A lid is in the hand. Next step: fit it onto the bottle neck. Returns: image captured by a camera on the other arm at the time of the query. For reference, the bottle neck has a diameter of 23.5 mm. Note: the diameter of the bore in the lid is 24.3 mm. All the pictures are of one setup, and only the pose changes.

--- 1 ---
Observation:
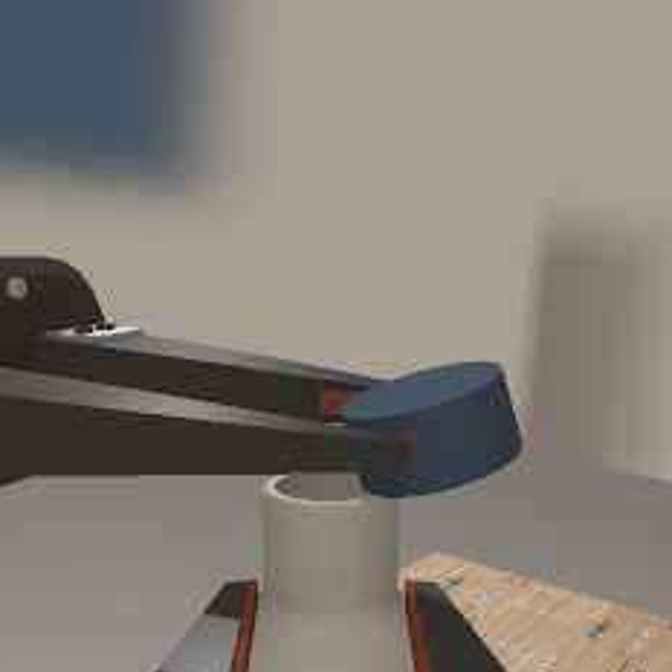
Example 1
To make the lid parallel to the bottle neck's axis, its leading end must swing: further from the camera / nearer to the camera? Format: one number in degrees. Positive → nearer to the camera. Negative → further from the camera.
2
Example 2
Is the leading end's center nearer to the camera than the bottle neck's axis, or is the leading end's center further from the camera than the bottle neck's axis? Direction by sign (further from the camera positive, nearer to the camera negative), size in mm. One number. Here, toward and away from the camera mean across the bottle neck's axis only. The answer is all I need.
-0.3

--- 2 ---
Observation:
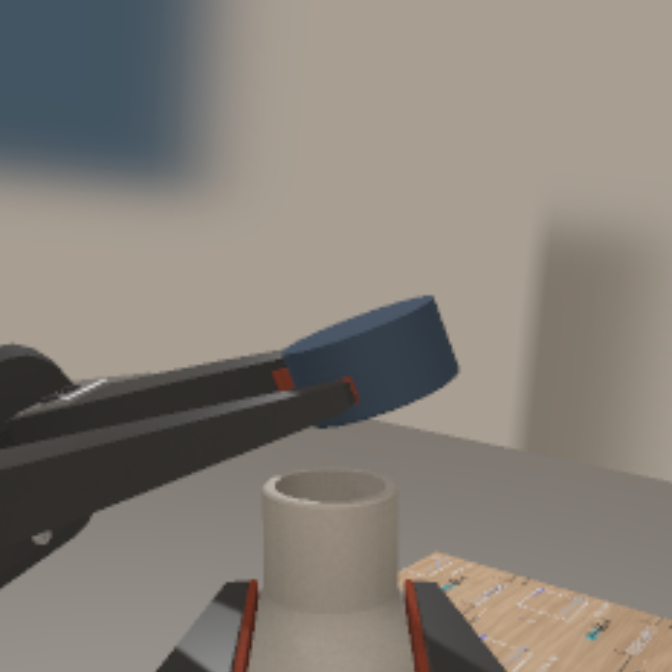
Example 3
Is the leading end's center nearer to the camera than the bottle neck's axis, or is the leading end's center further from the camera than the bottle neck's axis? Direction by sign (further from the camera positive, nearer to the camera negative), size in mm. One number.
5.7

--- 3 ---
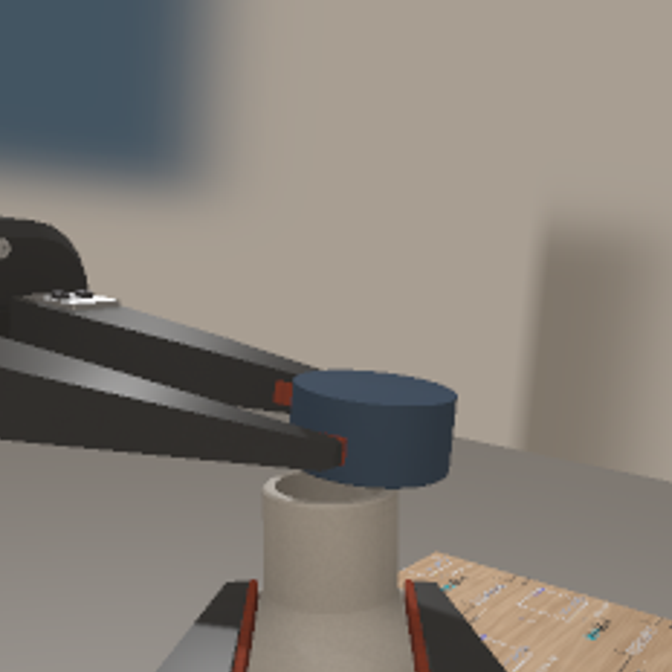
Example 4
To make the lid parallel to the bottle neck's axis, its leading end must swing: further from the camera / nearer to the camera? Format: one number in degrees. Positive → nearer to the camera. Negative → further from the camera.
2
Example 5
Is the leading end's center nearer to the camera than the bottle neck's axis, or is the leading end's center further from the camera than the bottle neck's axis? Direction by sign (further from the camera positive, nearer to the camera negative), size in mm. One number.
2.2

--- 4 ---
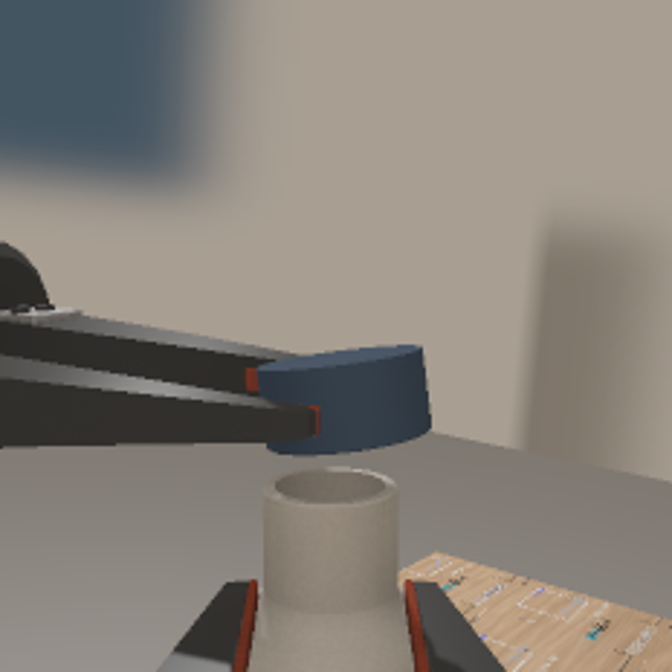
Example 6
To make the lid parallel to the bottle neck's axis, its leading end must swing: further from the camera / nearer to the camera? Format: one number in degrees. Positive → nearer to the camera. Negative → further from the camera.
-3
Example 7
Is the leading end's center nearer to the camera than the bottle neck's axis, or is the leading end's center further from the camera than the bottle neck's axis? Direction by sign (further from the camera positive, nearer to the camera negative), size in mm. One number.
-1.6

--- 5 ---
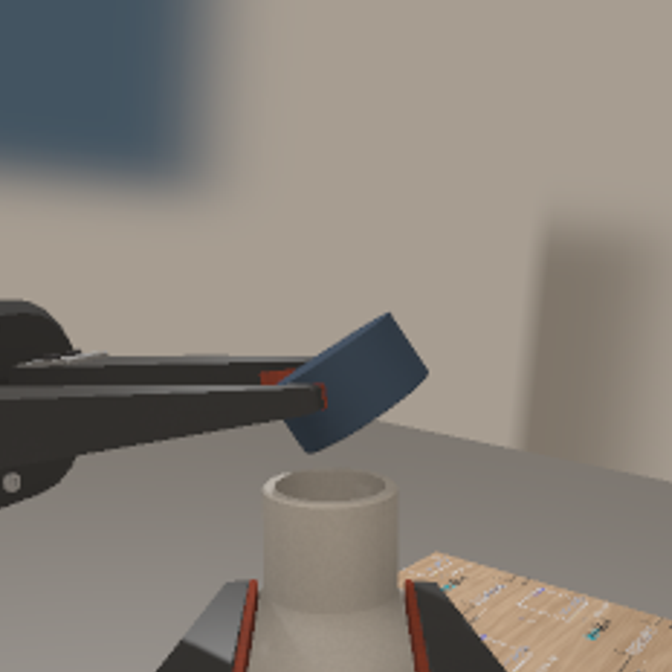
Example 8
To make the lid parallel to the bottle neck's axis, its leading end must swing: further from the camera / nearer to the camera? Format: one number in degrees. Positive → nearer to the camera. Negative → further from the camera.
-3
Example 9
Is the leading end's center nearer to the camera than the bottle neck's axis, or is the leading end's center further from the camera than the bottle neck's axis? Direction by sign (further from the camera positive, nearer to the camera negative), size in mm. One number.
17.6

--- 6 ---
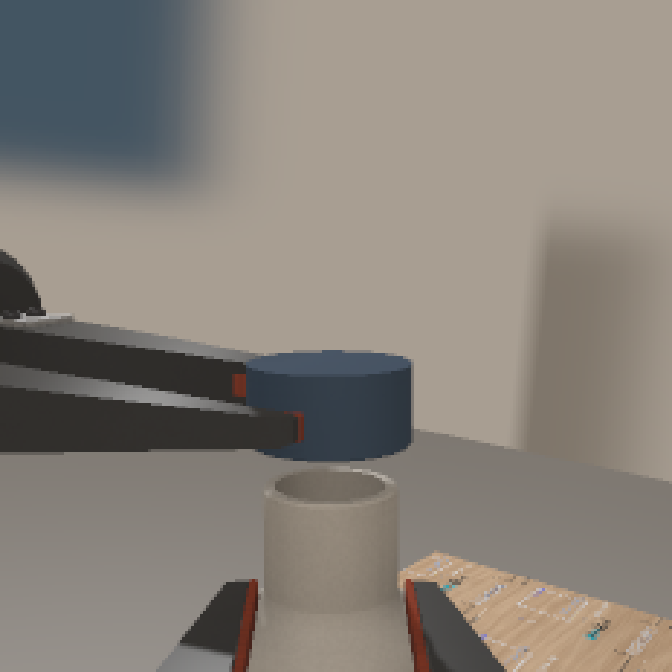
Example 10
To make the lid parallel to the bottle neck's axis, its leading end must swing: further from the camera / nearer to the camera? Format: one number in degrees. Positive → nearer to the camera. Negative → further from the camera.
0
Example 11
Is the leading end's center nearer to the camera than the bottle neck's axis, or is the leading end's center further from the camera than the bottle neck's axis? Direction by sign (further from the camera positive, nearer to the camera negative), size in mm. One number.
0.0

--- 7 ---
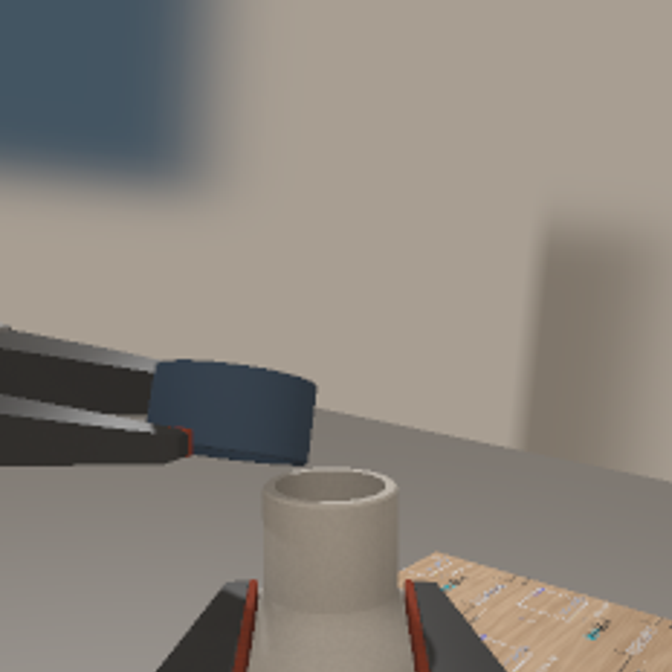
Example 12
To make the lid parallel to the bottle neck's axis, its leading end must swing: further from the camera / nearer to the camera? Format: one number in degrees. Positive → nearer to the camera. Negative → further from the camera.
-18

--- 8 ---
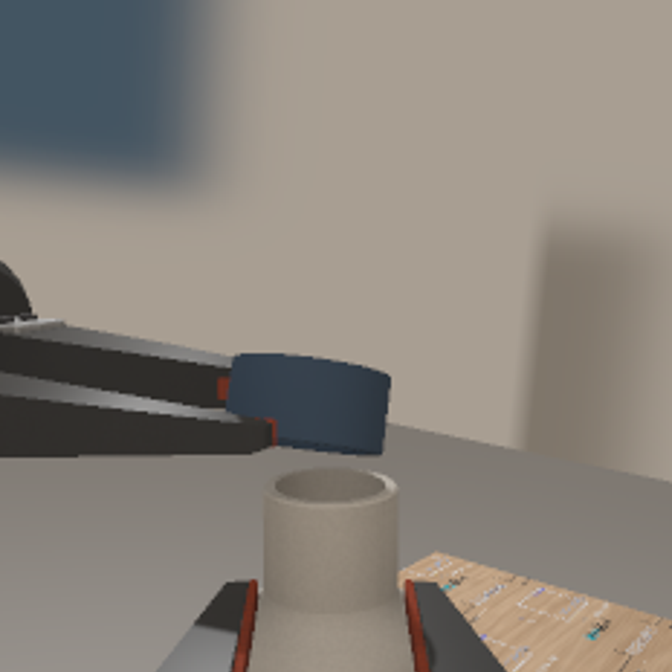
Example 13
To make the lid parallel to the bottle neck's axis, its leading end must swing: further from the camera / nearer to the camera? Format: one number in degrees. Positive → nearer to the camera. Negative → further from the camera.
-17
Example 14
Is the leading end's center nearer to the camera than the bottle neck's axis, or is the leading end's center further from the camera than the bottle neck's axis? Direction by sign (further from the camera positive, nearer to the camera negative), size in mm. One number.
2.4
